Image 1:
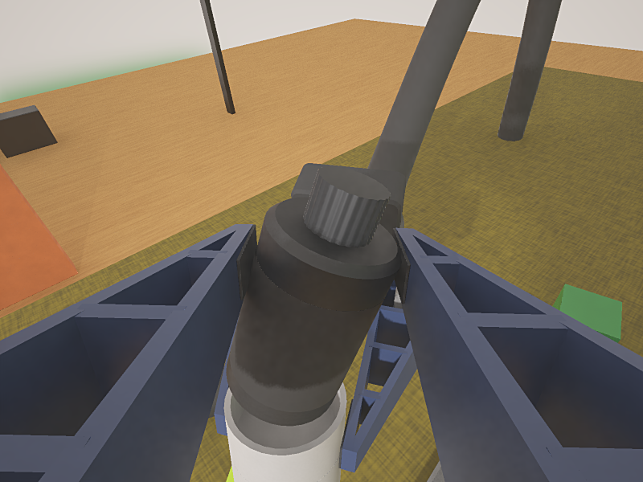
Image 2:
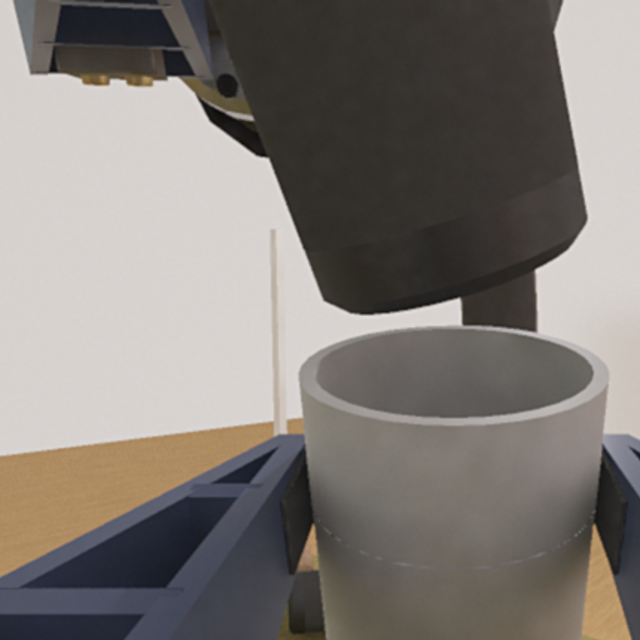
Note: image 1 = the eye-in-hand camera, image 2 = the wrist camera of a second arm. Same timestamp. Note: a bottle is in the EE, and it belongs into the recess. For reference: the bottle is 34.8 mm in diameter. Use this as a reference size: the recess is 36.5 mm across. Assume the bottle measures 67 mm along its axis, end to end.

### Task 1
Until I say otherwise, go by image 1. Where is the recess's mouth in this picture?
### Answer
x=286, y=395
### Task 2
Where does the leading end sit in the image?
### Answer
x=281, y=376
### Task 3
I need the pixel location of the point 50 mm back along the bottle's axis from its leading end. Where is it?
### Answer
x=331, y=244
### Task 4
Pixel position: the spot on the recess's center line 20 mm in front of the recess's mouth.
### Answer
x=285, y=350
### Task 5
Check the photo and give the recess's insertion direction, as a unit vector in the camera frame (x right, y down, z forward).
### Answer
[-0.03, 0.89, 0.45]
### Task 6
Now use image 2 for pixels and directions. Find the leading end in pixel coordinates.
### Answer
x=455, y=269
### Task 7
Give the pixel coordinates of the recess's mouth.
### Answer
x=453, y=364
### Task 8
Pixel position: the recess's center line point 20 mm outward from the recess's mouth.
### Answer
x=453, y=204
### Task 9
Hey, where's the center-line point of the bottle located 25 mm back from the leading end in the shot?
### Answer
x=394, y=52
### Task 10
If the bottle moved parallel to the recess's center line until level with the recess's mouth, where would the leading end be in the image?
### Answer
x=455, y=358
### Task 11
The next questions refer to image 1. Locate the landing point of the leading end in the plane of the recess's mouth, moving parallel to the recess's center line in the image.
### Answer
x=282, y=402
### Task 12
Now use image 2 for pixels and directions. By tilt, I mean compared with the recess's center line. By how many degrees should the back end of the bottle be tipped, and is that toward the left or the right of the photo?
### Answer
16°, toward the right.
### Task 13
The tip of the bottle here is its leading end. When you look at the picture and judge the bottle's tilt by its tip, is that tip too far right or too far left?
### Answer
The tip is too far right.
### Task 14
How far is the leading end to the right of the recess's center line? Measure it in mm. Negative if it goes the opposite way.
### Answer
+0.2
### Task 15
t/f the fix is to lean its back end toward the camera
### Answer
false
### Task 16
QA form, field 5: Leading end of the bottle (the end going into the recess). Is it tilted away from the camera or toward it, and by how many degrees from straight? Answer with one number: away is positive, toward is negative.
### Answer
2°
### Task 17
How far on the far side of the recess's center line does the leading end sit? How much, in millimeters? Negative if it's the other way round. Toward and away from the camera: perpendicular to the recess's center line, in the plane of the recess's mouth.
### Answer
+2.9
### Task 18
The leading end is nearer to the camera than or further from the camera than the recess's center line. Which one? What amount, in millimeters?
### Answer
further, 2.9 mm
